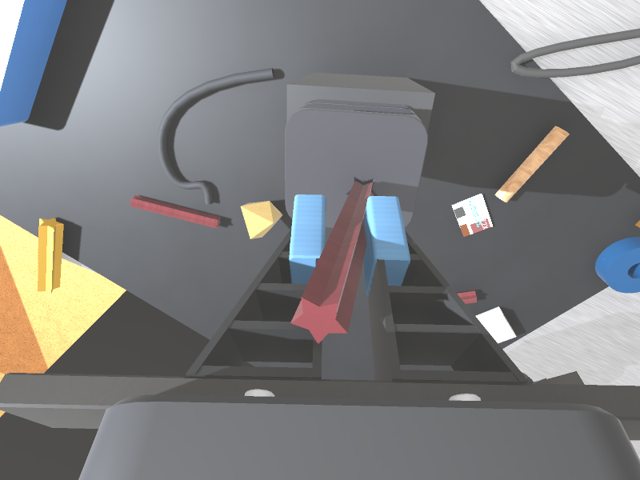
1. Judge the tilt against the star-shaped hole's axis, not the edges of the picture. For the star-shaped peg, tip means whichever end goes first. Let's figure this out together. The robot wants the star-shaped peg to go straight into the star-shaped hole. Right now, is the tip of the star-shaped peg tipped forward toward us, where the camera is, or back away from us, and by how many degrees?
Back away from us, 4 degrees.

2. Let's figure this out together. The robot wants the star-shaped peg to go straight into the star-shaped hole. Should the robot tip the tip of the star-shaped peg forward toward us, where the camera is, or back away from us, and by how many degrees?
Forward toward us, 4 degrees.

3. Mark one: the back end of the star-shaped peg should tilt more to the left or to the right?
right

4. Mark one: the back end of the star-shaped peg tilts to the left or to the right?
left

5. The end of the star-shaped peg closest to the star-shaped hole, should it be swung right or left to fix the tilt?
It should be swung left.
